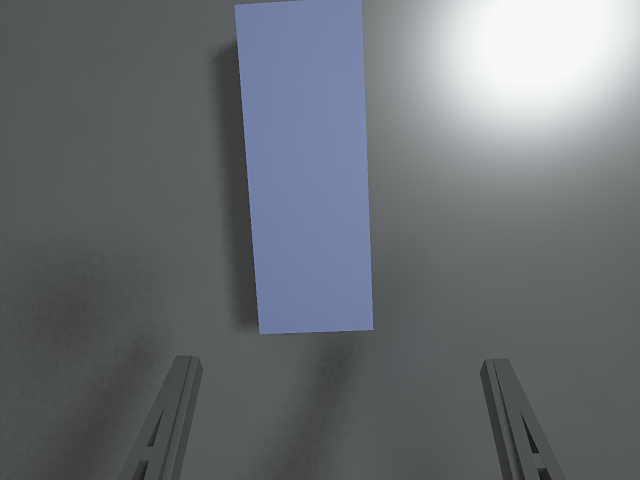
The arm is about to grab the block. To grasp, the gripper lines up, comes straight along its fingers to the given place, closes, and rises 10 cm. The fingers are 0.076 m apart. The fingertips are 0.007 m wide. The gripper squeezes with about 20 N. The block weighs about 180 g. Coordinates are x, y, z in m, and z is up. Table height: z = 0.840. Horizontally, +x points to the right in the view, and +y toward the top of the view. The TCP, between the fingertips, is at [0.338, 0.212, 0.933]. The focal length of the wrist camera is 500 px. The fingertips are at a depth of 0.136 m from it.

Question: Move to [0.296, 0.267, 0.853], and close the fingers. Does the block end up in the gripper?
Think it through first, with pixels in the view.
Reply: Open fingertips: [149, 157] and [332, 156]
Their height above the table: 0.013 m
Way in: a finger hits the block at [346, 216].
Answer: No
